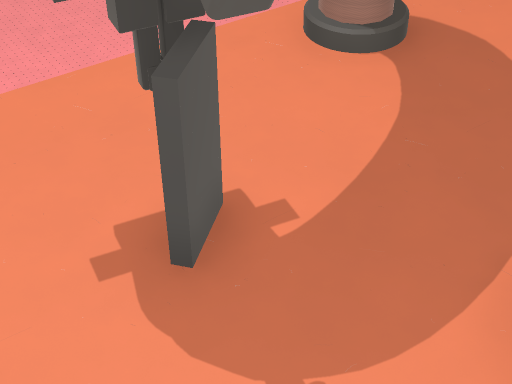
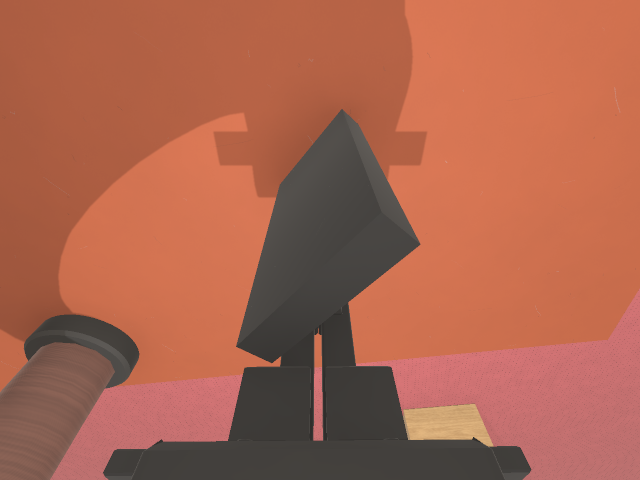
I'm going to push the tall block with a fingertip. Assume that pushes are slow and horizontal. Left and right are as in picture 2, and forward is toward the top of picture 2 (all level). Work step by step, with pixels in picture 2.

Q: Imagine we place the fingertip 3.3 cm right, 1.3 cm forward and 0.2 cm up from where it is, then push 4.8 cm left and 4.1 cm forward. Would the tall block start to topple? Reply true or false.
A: Center of mass: (316, 200)
Path: (392, 280) to (275, 196)
The push is 8.5 cm up, and the edge of the base is 0.7 cm past the center of mass.
Tipping takes table friction over about 0.1, and most tables have more.
Answer: true
